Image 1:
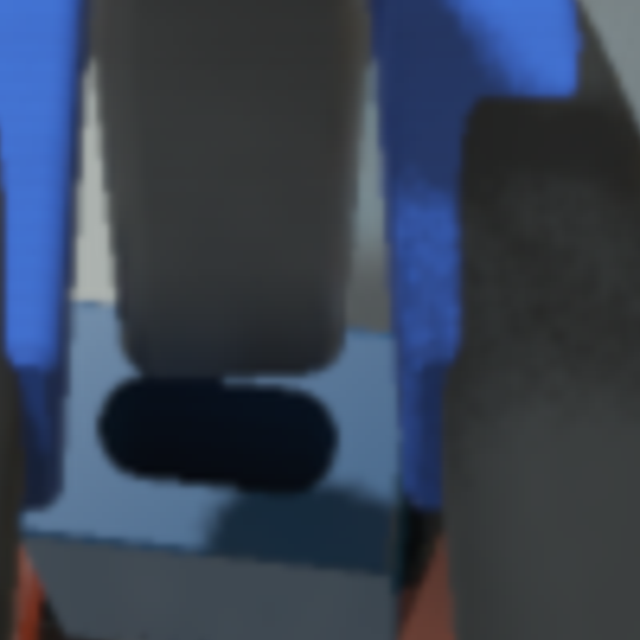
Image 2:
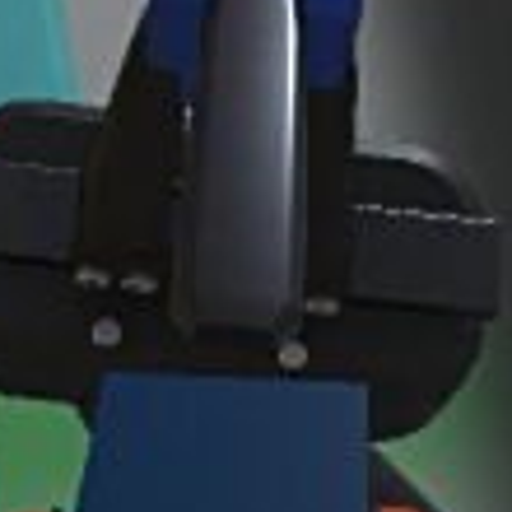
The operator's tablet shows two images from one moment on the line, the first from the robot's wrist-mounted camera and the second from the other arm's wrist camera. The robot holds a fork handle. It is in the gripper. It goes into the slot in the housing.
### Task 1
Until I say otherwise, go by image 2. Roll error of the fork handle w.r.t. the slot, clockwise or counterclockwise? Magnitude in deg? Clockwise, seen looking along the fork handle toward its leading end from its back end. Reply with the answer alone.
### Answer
counterclockwise, 7.2°

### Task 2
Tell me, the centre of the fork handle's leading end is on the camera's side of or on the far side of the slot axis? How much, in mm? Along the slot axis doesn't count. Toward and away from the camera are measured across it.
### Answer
camera's side, 2.0 mm

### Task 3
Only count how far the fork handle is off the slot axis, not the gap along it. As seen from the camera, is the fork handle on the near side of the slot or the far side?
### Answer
near

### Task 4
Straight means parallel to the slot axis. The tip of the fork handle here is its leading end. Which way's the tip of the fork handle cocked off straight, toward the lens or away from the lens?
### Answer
Away
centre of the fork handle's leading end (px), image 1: (232, 354)
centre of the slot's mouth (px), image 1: (217, 433)
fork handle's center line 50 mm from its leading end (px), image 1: (230, 70)
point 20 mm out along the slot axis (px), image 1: (201, 360)
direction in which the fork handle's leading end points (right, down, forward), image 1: [-0.01, 0.48, 0.88]
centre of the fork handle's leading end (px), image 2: (234, 338)
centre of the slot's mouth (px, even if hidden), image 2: (237, 445)
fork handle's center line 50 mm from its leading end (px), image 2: (250, 74)
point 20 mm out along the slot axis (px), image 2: (251, 315)
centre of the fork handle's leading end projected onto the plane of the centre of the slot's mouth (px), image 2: (223, 425)
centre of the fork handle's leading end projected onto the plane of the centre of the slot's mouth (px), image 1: (240, 401)
